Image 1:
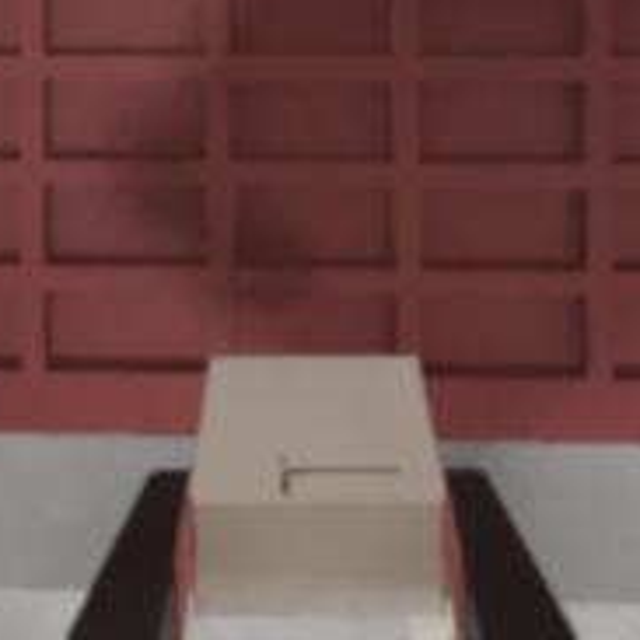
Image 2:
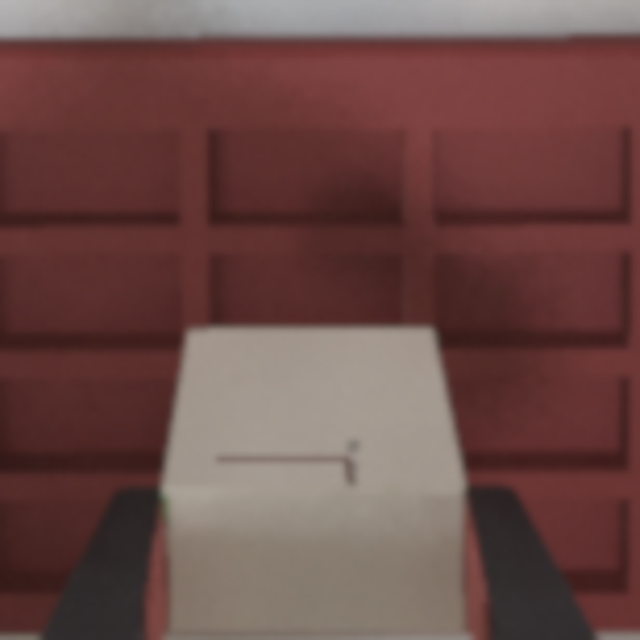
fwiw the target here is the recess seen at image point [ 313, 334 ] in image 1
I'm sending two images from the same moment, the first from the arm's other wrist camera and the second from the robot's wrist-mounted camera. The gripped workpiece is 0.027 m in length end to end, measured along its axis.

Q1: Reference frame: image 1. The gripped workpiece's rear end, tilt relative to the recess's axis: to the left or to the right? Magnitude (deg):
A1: right, 0.8°
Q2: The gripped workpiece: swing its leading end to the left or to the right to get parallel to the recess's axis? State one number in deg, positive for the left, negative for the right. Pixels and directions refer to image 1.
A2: -0.8
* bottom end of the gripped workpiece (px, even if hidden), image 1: (314, 403)
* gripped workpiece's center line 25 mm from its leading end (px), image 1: (317, 543)
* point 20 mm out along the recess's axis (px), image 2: (310, 247)
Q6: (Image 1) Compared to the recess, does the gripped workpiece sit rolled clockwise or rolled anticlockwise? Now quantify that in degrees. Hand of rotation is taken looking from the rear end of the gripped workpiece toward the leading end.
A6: anticlockwise, 0.8°
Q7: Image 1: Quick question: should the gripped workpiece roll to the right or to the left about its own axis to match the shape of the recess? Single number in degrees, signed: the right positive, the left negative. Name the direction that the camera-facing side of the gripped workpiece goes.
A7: +0.8
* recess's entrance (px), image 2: (306, 177)
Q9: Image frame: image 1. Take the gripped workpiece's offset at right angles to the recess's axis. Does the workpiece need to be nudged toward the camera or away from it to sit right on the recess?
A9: Away from it
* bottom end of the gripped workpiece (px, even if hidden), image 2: (311, 384)
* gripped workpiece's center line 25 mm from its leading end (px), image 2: (314, 544)
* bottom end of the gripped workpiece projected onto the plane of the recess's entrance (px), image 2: (305, 237)
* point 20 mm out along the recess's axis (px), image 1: (313, 404)
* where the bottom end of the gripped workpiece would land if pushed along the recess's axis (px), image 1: (314, 283)
